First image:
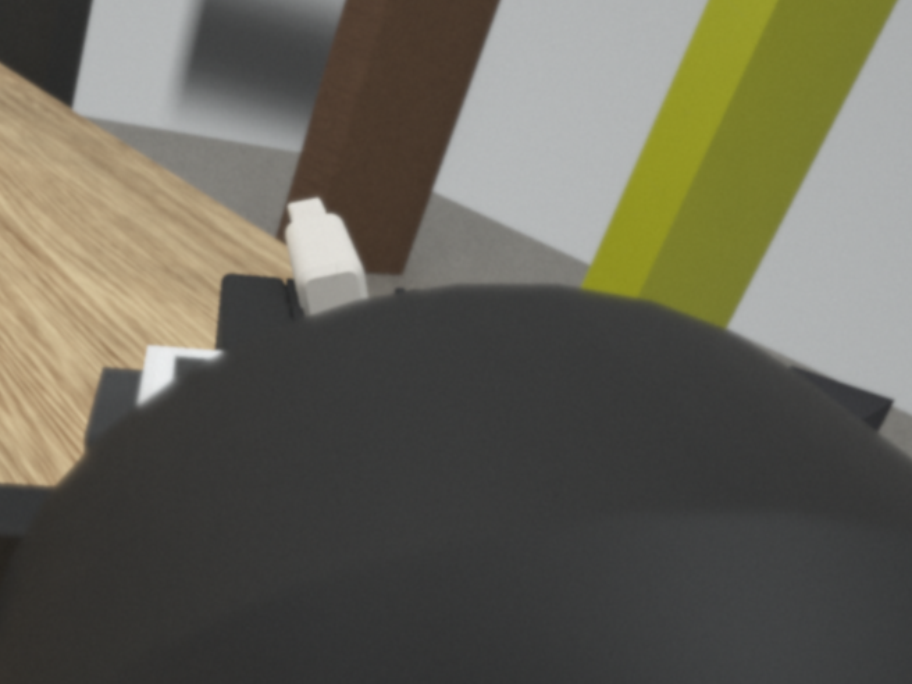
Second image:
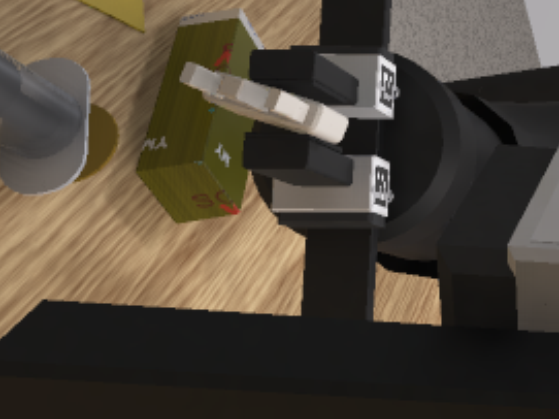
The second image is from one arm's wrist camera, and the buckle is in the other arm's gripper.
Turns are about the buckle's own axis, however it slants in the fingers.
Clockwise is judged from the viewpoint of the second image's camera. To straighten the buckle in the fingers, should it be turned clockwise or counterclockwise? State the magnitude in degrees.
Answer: counterclockwise, 17°
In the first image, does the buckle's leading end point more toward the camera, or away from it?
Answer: away
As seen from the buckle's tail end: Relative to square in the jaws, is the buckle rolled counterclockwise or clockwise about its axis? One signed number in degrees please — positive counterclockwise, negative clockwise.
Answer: +17
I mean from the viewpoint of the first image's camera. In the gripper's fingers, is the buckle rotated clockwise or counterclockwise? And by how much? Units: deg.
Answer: counterclockwise, 17°
